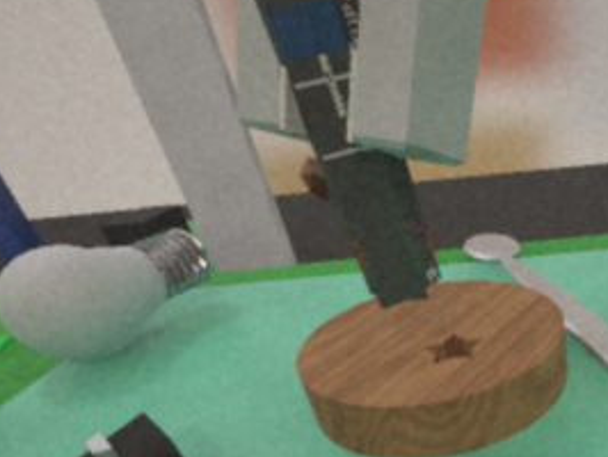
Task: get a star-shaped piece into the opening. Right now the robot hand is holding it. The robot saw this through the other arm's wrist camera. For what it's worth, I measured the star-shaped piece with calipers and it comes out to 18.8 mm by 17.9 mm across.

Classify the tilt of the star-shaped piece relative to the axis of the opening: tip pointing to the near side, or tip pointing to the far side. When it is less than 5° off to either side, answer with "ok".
ok

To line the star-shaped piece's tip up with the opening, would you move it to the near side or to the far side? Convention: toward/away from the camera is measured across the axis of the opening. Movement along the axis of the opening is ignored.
far side

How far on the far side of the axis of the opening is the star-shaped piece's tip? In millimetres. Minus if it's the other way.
-11.6

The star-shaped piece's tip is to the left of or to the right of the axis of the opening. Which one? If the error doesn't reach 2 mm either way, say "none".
left

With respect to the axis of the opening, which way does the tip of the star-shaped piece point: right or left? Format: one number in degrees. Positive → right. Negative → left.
5

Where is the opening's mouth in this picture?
(453, 348)

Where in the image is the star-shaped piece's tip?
(406, 293)

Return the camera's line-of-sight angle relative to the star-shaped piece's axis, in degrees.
68°

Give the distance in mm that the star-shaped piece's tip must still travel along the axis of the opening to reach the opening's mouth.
24.0 mm

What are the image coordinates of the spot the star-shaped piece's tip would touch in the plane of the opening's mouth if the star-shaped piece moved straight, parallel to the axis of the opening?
(426, 373)
